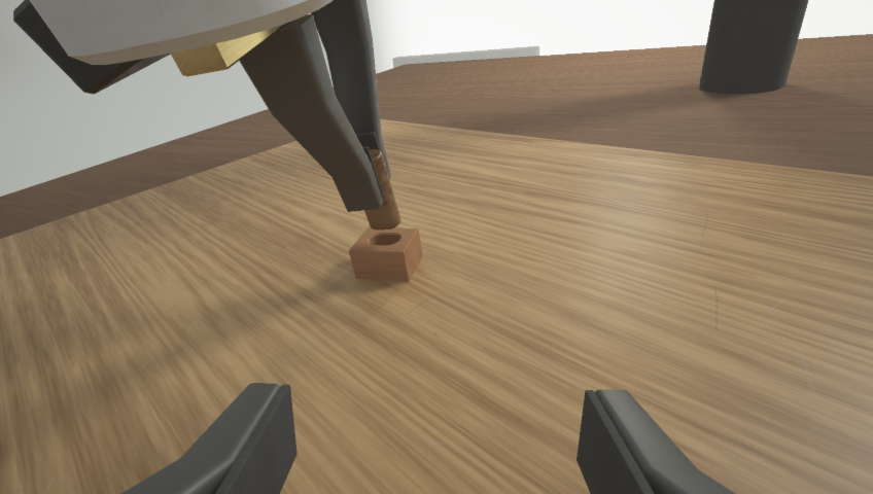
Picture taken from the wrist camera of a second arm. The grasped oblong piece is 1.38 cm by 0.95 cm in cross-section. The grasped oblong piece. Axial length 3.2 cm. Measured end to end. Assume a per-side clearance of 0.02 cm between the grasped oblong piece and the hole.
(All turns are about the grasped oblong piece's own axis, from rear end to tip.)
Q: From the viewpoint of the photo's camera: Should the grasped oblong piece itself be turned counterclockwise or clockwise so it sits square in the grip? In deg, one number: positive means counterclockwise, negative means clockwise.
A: 5
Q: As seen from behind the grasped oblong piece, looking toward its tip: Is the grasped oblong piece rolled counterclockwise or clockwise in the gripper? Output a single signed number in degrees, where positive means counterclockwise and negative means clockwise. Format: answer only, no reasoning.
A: -5
